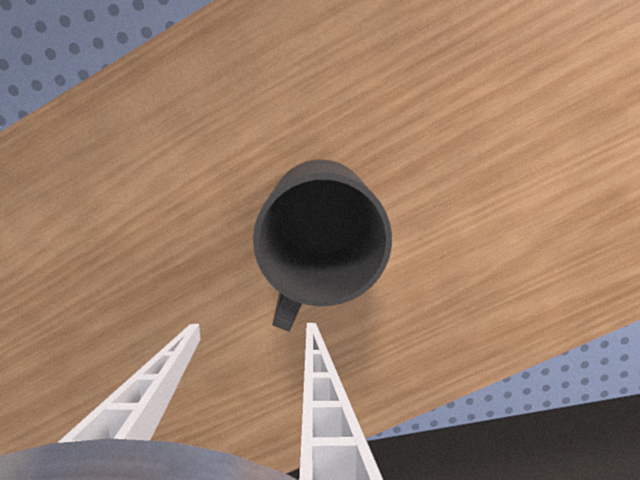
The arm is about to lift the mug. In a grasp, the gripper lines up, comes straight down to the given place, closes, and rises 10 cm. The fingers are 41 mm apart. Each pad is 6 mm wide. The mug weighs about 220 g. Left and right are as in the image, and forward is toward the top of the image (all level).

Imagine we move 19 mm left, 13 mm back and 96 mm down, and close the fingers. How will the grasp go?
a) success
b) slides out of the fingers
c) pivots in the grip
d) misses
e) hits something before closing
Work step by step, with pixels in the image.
Open fingertips: (214, 273) and (279, 273)
Their height above the table: 71 mm
Way in: a finger hits the mug at (276, 281).
Answer: e

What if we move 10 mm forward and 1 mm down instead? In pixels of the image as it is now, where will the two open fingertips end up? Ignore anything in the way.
(198, 306) and (306, 305)

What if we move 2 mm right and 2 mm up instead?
(202, 334) and (311, 333)

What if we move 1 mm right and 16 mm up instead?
(189, 355) and (309, 354)

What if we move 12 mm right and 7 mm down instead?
(235, 322) and (337, 322)

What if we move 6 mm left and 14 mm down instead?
(194, 314) and (293, 313)

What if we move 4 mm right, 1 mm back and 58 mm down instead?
(238, 277) and (316, 276)

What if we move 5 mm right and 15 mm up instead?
(202, 353) and (321, 352)

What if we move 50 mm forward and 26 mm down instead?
(207, 190) and (307, 189)
